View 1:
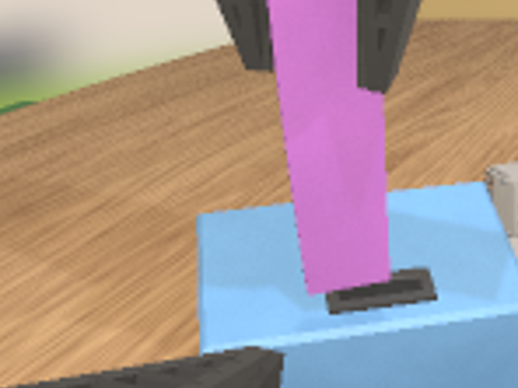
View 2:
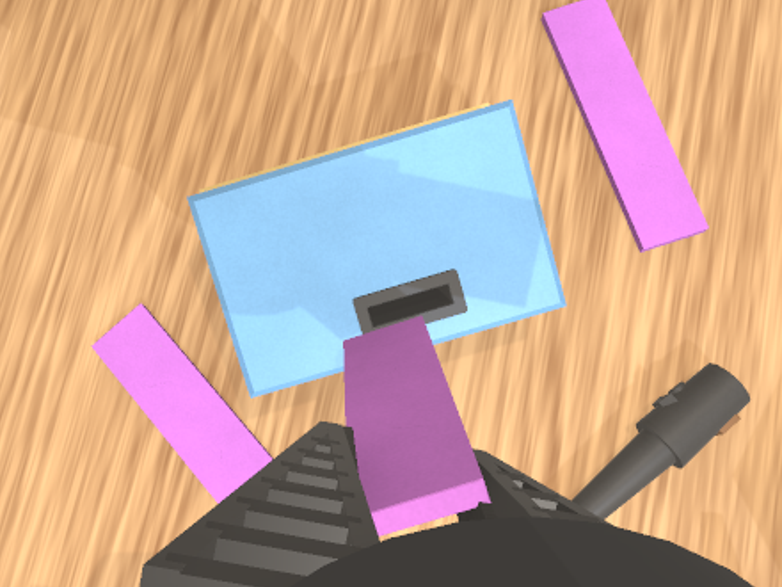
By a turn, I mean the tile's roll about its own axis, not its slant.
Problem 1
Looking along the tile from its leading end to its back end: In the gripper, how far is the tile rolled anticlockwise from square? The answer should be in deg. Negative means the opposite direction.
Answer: -30
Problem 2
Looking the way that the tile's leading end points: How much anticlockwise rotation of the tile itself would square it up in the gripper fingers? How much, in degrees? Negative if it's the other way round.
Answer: -30
